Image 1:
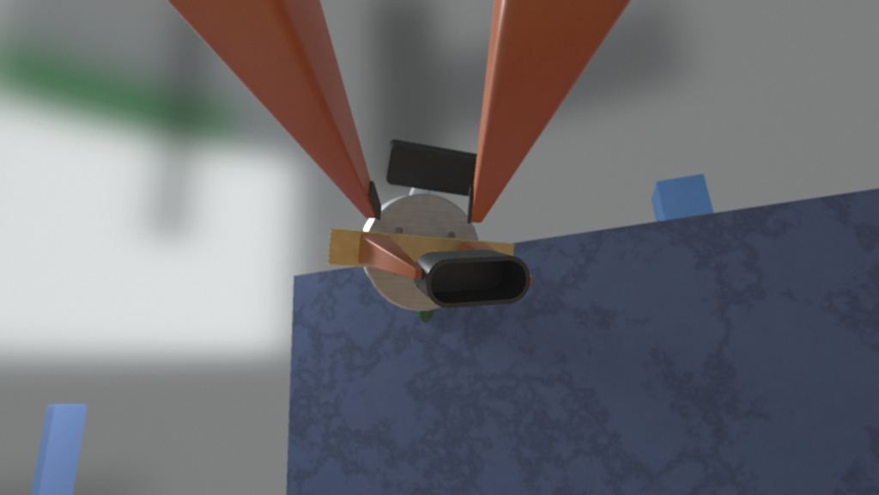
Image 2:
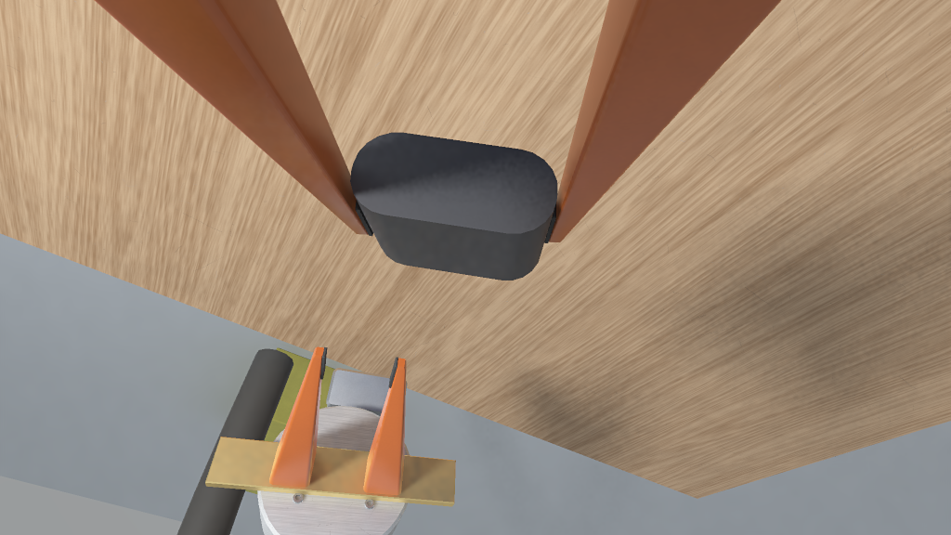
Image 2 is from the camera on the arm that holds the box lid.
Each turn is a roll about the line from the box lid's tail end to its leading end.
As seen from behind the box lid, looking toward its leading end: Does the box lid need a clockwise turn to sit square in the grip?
no

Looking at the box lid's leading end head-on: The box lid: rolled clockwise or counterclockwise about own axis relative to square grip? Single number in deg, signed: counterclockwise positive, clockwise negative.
7

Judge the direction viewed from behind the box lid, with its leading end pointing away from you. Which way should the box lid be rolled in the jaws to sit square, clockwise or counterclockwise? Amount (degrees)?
7° counterclockwise

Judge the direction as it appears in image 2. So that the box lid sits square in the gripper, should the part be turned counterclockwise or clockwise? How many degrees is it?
7° counterclockwise
